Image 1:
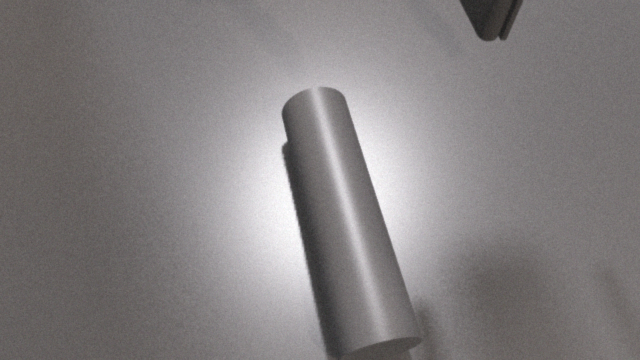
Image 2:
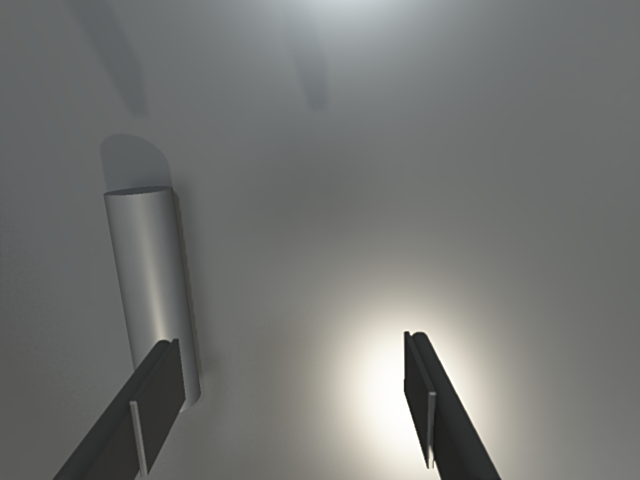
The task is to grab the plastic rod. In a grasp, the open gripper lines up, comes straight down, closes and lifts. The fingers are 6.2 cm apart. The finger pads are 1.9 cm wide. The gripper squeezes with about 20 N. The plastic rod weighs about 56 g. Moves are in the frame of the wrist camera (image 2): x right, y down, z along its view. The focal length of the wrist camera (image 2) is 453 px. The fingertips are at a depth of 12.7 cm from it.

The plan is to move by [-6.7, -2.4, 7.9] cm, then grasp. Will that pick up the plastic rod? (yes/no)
yes

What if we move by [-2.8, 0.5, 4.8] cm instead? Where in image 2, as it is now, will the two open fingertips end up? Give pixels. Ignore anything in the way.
[147, 347] and [307, 342]

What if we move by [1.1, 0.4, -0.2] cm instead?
[219, 385] and [443, 378]

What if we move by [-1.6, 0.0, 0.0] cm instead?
[124, 368] and [344, 362]

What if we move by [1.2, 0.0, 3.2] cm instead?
[245, 343] and [421, 337]

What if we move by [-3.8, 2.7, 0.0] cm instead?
[47, 463] and [267, 457]

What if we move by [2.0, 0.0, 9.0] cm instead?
[280, 315] and [409, 311]
